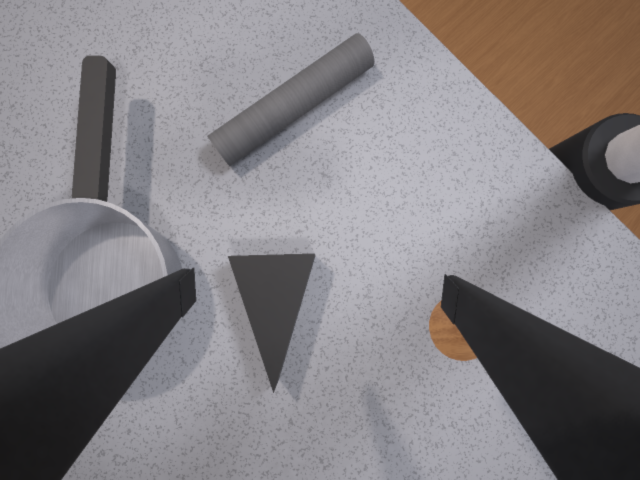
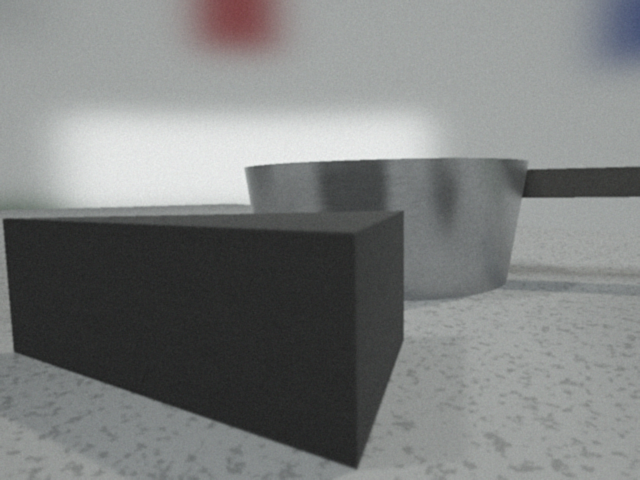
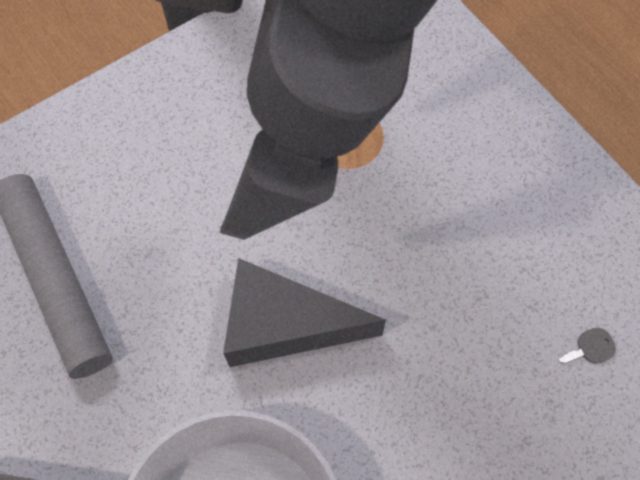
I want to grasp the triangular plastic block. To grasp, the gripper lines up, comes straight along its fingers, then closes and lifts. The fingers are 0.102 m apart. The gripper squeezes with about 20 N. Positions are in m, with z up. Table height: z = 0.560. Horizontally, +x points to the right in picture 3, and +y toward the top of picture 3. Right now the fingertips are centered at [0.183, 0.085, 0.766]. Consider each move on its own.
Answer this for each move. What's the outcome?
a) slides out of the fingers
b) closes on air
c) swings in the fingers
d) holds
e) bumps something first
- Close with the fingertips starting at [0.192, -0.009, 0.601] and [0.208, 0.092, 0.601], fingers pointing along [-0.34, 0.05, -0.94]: a
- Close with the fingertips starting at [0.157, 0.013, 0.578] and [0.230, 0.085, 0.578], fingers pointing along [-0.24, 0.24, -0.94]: e
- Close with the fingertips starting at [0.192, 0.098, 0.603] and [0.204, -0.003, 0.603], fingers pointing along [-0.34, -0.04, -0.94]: a
